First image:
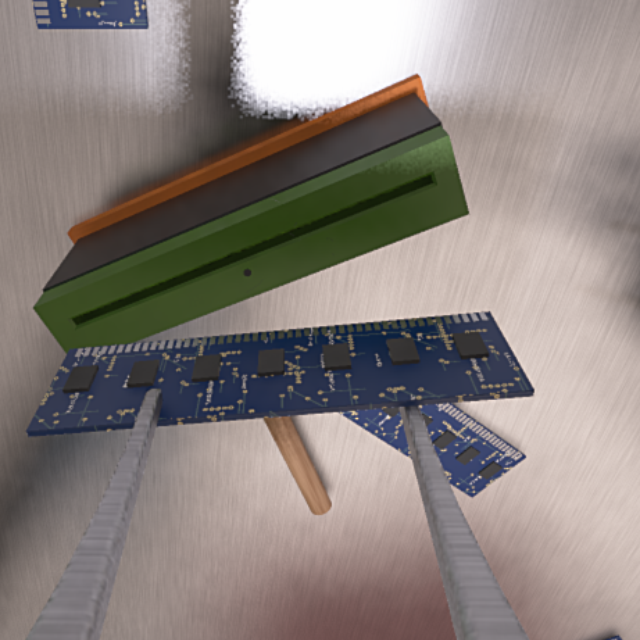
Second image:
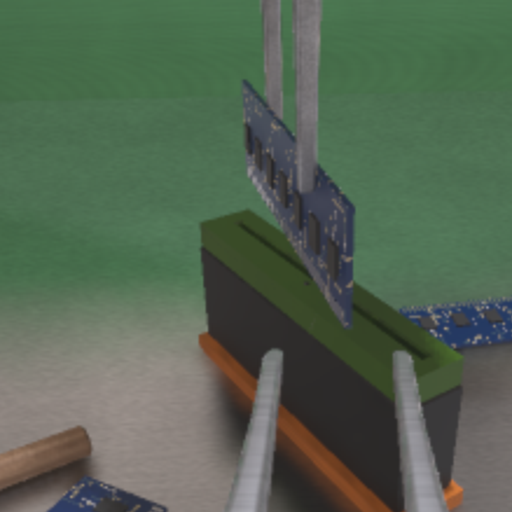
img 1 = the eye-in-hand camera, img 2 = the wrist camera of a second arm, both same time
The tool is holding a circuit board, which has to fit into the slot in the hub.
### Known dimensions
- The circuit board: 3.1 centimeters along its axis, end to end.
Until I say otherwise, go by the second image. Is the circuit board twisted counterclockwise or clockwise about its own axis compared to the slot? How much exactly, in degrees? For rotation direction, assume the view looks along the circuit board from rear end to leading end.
clockwise, 16.9 degrees
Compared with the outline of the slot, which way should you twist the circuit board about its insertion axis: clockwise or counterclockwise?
Twist it counterclockwise.
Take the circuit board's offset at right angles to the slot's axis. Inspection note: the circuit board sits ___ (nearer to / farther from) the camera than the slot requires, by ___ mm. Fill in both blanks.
Nearer to, 11 mm
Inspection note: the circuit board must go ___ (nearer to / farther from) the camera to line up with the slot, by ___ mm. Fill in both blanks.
Farther from, 11 mm
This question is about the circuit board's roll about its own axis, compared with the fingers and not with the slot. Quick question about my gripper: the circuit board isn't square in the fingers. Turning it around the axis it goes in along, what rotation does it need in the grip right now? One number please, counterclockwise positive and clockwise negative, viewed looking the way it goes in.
-6.5°
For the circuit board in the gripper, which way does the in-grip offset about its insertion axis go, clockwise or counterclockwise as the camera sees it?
counterclockwise
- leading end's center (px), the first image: x=275, y=333
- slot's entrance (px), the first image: x=239, y=256
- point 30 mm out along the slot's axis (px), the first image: x=231, y=314
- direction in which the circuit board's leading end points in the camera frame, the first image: [0.01, -0.57, 0.82]
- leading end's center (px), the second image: x=289, y=237
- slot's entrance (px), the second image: x=319, y=279
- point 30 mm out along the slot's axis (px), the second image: x=319, y=188
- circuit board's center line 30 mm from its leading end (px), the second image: x=287, y=133
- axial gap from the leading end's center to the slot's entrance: 20 mm
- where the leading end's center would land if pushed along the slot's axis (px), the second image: x=291, y=298
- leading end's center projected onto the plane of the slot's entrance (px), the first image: x=276, y=293
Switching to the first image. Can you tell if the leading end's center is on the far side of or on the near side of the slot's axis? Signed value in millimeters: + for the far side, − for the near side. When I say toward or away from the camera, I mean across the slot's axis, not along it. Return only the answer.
10
